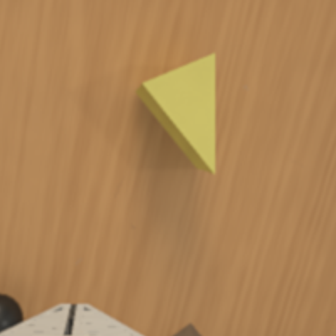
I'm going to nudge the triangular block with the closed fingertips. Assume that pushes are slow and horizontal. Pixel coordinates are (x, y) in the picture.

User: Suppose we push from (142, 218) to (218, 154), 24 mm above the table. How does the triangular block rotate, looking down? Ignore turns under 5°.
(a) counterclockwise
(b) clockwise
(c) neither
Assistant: a
